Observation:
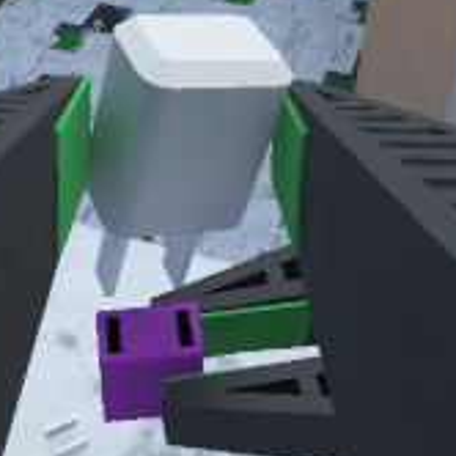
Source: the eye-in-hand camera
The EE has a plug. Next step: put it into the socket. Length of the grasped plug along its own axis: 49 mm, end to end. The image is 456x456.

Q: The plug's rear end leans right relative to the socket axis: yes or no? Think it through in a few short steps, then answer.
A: Tip at (138, 280)
30 mm back along its center line: (177, 143)
If it were straight, that would be at (137, 167)
The difference has a component of 41.0 px right
At about 6.63 px/mm, that's 41.0 / 6.63 = 6.2 mm
Its rear end leans asin(6.2 / 30) = 12° that way, so its tip points left
Answer: Yes
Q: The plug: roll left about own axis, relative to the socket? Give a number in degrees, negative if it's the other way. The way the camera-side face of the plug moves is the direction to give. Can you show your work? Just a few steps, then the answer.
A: Across its tip, its midline runs from (99, 285) to (175, 276)
Matched to the socket, that would run from (97, 278) to (177, 283)
So it's rolled about 13° right
Answer: -13
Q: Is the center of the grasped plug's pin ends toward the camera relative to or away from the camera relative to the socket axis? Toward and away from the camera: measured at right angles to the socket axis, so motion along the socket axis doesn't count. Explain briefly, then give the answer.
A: Tip at (138, 280), socket at (149, 331)
Gap along the axis ≈ 10.9 mm
Pushed straight in, it lands at (138, 314)
Its miss has a component of 17.0 px away from the camera
Scale that way ≈ 4.91 px/mm
Offset = 17.0 / 4.91 = 3.5 mm
Answer: Away
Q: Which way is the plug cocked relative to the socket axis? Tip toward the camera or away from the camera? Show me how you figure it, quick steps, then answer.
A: If it were straight, the plug would be seen about 33° from end-on
It's seen about 46° from end-on
Its rear end leans 46 - 33 = 13° away from the camera, so its tip points toward the camera
Answer: Toward
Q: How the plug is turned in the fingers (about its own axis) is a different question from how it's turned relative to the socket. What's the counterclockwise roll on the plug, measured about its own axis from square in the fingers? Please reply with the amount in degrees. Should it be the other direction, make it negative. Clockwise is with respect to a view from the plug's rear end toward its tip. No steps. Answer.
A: 23
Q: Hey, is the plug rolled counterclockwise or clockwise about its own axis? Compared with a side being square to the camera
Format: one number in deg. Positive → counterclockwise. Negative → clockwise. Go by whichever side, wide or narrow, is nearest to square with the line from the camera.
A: 31
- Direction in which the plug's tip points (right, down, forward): [-0.20, 0.81, 0.55]
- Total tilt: 17°
